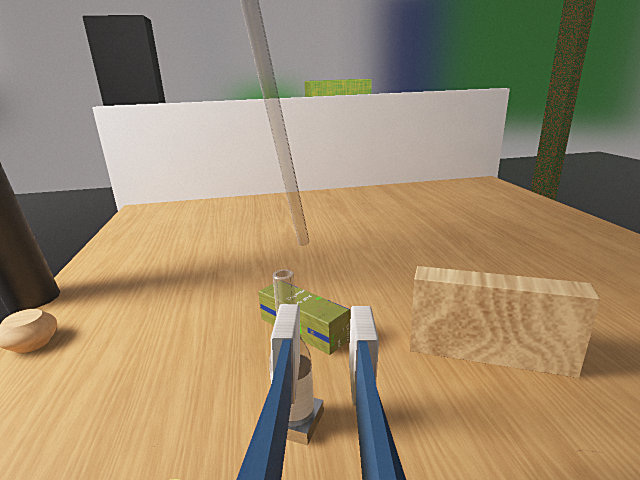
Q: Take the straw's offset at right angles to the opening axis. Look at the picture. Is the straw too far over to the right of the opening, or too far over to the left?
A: right

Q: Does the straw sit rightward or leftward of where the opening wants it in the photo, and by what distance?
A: Rightward, 11.0 mm

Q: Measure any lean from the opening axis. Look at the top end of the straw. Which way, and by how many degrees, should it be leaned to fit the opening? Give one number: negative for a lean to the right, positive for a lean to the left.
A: -8°

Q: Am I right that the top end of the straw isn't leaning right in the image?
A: Yes

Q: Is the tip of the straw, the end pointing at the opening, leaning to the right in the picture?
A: Yes

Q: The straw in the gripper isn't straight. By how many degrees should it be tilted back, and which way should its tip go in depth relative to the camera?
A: 20°, tip toward the camera

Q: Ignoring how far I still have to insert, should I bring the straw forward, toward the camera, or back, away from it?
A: I should bring it forward.

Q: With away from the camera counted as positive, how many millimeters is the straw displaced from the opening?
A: 4.0 mm
